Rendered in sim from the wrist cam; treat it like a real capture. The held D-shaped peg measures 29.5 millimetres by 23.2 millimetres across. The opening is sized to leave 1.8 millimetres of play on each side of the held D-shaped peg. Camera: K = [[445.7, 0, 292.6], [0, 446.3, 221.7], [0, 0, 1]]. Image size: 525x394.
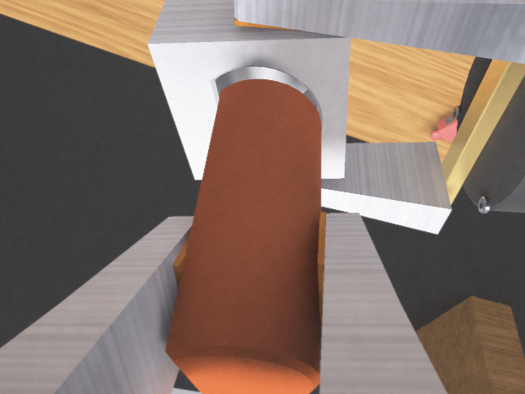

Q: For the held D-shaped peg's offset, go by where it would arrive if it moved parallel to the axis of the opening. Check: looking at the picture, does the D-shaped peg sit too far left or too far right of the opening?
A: Too far right
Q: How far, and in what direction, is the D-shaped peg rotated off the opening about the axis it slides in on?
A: 2 degrees counterclockwise
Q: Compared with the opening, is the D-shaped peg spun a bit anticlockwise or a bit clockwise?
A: anticlockwise
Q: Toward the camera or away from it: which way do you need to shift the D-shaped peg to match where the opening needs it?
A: Away
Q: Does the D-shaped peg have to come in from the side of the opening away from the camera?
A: No
